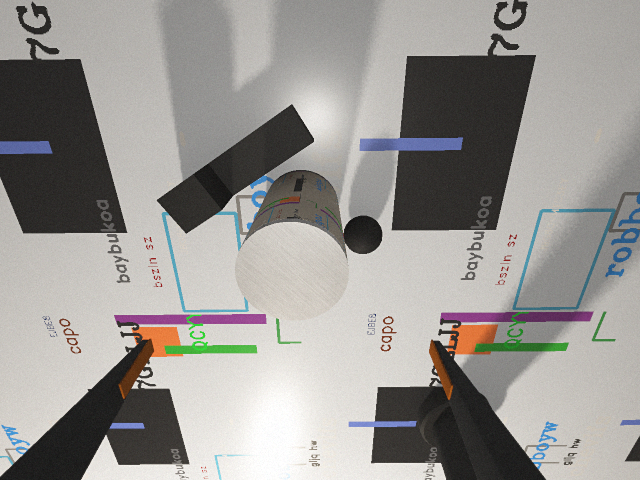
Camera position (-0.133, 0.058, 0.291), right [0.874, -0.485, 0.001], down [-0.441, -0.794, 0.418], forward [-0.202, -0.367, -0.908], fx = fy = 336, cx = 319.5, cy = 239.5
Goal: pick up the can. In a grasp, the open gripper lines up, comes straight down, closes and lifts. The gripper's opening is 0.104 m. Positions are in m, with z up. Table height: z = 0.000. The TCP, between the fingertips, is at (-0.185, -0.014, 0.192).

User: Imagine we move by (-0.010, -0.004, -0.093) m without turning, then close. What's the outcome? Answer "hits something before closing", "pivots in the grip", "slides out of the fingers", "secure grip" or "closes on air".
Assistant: secure grip

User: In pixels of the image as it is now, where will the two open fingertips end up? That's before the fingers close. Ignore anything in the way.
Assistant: (209, 252) and (373, 253)
